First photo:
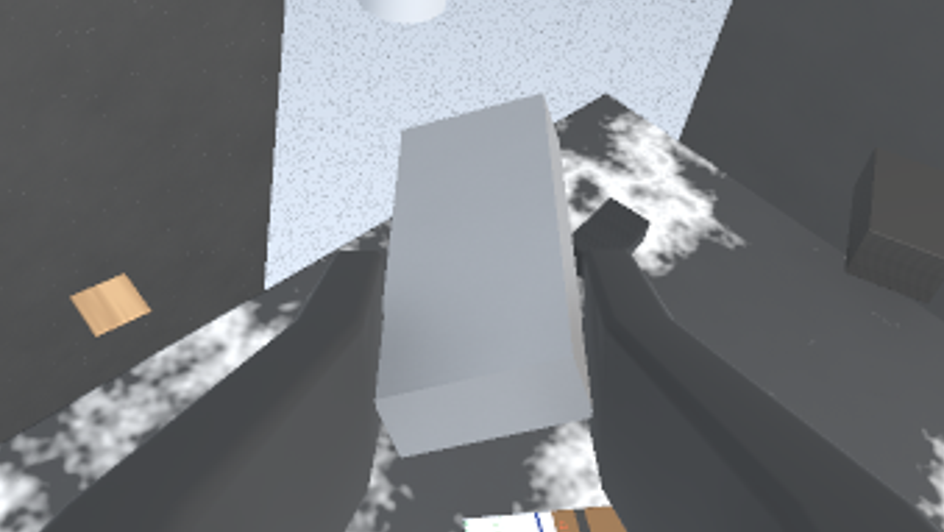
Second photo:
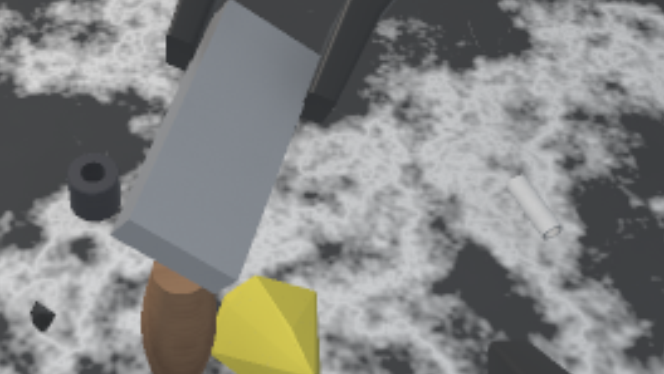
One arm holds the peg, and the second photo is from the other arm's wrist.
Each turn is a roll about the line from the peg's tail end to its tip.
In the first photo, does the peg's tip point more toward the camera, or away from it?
Away
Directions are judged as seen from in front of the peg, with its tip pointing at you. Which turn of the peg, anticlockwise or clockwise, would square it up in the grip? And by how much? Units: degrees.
Anticlockwise, 17°
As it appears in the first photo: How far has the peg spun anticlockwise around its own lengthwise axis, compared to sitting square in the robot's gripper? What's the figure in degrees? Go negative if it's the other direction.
17
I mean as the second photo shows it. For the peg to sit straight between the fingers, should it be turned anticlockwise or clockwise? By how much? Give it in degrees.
Anticlockwise, 17°
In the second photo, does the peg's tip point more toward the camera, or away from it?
Toward
